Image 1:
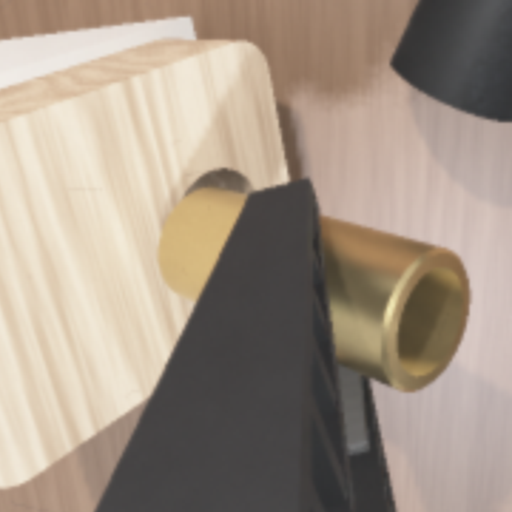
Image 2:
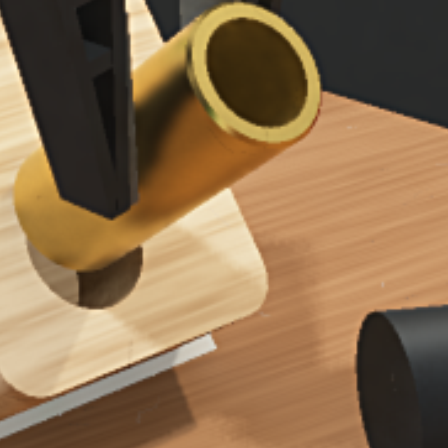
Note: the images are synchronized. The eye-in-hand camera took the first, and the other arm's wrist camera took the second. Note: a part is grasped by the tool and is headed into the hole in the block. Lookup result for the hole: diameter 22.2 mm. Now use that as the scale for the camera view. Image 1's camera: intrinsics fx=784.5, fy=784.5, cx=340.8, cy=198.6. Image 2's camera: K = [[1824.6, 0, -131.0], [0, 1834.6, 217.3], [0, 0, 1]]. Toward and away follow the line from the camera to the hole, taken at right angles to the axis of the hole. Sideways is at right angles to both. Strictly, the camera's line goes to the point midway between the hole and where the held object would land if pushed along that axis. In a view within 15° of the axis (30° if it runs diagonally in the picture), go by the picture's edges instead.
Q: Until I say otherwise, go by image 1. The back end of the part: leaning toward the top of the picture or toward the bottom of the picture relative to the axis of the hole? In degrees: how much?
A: 2° down
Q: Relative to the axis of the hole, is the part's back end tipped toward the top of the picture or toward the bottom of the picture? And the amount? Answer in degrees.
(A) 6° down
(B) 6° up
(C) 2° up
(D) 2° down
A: D
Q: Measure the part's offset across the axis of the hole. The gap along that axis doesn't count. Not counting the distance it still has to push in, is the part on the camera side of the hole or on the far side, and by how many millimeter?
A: On the camera side, 4.2 mm.
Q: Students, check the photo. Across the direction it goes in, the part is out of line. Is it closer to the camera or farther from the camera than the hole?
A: Closer
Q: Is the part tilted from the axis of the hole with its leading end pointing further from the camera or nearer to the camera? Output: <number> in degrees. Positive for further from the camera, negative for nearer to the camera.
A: 1
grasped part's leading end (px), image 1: [206, 243]
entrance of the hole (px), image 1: [219, 224]
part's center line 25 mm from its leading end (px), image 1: [299, 275]
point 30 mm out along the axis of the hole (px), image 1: [334, 253]
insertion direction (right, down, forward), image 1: [-0.76, -0.15, 0.63]
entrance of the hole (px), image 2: [84, 243]
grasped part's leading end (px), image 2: [74, 206]
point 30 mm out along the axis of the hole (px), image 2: [189, 181]
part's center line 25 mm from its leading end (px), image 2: [154, 147]
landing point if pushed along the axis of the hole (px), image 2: [65, 211]
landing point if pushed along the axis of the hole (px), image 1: [197, 241]
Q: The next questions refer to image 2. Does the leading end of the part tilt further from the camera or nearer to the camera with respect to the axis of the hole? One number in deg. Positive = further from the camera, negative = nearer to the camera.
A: 1
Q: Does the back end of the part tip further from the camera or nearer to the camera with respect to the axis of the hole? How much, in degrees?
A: 1° nearer
